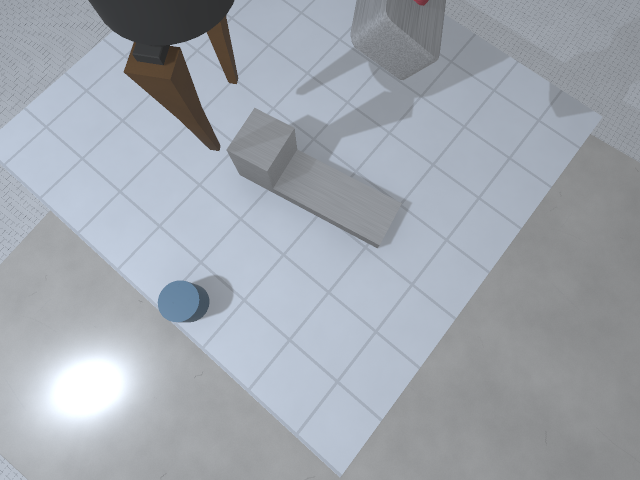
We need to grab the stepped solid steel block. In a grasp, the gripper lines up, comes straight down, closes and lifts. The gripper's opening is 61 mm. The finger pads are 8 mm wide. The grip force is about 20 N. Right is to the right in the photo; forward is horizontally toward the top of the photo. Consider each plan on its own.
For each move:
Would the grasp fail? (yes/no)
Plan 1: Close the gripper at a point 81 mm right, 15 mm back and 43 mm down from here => yes
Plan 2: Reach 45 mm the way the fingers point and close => yes
